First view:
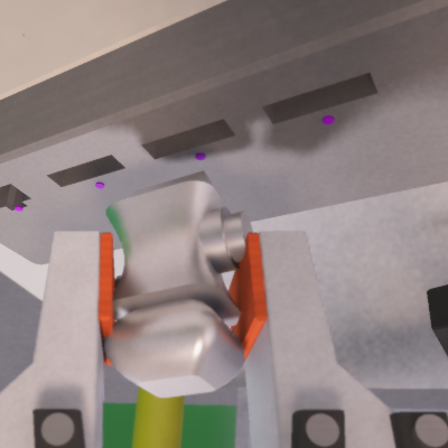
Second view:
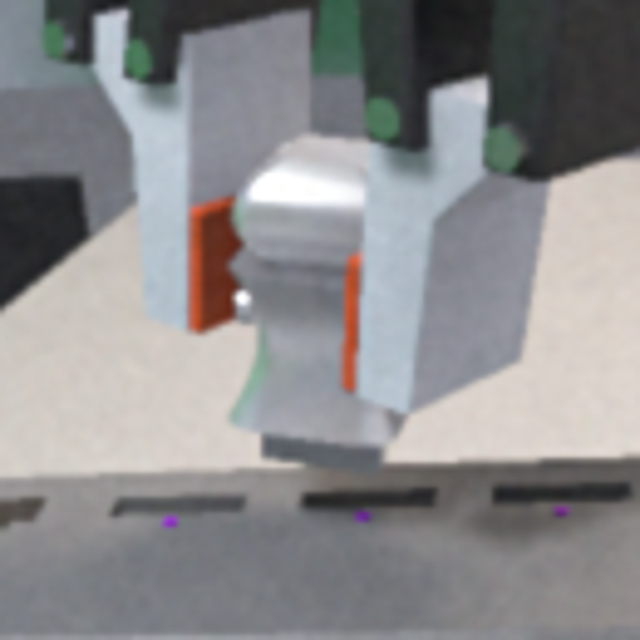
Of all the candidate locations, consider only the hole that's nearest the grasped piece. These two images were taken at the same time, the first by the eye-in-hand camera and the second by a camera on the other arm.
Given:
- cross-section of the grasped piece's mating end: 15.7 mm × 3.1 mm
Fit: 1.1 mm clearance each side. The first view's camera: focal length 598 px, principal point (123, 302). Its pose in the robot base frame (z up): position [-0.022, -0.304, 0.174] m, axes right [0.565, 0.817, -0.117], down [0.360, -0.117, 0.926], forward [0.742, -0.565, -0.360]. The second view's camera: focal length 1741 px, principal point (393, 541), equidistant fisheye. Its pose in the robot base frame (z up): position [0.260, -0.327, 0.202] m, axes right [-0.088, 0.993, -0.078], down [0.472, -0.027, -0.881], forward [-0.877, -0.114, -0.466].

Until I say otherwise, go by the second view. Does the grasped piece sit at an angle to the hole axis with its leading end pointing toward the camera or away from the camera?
Away
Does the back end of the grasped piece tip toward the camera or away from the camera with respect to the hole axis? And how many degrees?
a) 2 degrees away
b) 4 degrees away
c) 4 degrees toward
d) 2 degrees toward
d
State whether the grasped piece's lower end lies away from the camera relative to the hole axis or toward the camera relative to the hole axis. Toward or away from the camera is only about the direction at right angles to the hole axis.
Toward
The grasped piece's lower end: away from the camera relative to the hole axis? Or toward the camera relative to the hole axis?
Toward
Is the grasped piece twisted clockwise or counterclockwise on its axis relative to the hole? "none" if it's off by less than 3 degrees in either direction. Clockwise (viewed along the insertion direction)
Clockwise
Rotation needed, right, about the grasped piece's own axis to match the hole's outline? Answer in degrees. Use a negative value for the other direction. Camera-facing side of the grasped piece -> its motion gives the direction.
7
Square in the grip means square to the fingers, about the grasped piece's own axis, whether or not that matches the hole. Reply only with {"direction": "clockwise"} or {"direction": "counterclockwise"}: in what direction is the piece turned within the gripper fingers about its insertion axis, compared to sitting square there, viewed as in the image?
{"direction": "counterclockwise"}
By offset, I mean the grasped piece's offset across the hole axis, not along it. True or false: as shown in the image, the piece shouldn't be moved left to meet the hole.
True
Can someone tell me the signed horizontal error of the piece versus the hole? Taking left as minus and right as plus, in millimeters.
-5.3 mm
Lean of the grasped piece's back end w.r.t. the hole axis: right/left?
Right
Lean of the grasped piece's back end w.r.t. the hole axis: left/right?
Right
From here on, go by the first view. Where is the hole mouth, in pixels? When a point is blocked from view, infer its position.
(187, 140)
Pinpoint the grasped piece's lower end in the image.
(170, 185)
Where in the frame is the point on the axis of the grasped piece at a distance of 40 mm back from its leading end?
(176, 381)
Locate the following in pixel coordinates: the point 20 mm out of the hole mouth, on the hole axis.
(178, 232)
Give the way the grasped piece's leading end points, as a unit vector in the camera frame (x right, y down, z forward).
[0.01, -0.91, 0.42]
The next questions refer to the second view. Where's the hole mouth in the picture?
(367, 498)
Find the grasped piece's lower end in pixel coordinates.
(322, 462)
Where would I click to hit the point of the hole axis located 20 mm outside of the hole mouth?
(354, 356)
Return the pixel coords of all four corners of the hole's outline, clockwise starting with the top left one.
(302, 492), (437, 487), (435, 506), (296, 510)
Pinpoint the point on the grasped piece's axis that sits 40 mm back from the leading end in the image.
(332, 158)
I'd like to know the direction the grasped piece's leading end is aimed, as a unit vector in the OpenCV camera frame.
[-0.05, 0.87, 0.49]
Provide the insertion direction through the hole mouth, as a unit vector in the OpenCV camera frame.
[0.08, 0.88, 0.47]
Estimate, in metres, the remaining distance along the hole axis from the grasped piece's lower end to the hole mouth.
0.0070 m
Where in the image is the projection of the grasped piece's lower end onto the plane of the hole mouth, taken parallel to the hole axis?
(327, 510)
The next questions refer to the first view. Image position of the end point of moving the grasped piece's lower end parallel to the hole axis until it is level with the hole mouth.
(173, 155)
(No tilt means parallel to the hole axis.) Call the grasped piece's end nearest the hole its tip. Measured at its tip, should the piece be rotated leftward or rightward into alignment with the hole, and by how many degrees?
Rightward, 6°
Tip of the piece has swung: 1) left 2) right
1
